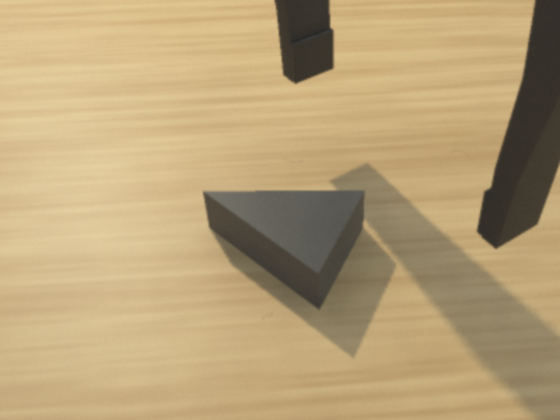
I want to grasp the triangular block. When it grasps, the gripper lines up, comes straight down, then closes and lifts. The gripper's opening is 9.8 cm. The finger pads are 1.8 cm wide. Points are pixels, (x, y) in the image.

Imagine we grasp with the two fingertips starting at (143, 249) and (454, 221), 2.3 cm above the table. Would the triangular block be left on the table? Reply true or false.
true
